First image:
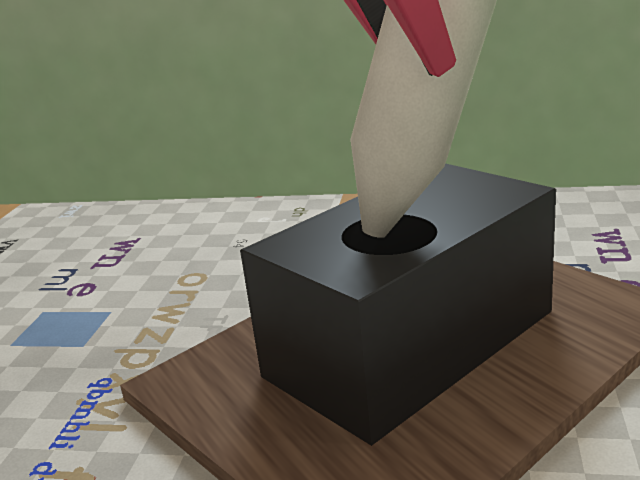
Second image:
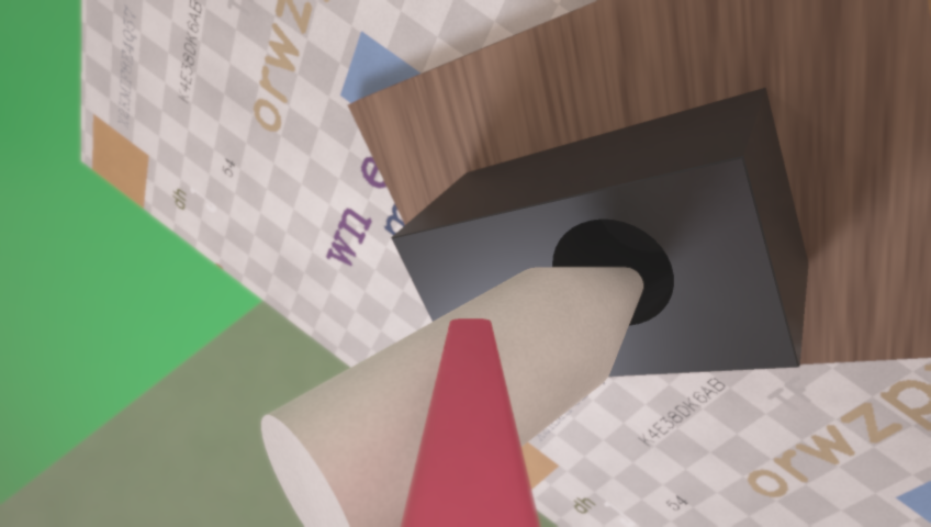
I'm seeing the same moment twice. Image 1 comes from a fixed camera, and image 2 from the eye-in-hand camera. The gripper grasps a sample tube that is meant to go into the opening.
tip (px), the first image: [373, 233]
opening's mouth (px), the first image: [389, 233]
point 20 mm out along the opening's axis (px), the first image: [384, 172]
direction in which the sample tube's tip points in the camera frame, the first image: [-0.25, 0.92, 0.30]
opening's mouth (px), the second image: [610, 274]
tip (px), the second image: [630, 281]
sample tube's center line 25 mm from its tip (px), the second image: [559, 328]
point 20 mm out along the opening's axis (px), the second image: [585, 321]
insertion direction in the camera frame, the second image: [0.44, -0.50, 0.75]
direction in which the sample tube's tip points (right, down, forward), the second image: [0.74, -0.38, 0.56]
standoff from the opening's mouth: 0.001 m
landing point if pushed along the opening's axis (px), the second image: [631, 278]
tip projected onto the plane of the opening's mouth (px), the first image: [374, 237]
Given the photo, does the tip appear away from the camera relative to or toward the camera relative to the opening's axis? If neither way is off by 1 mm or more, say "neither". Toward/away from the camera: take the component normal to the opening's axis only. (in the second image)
toward
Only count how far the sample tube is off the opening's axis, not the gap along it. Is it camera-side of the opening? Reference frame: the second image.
Yes.
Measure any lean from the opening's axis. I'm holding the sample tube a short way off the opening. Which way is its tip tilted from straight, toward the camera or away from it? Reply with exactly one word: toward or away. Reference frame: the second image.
toward
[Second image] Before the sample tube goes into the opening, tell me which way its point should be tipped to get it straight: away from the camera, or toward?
Away
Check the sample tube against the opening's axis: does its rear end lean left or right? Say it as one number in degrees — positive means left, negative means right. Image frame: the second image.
+20
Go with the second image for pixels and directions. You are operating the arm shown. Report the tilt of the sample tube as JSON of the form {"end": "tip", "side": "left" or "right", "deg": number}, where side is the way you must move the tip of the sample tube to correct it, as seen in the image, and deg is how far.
{"end": "tip", "side": "left", "deg": 20}
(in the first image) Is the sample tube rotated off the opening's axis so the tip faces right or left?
left
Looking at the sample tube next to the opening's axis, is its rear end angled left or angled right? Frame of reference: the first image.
right
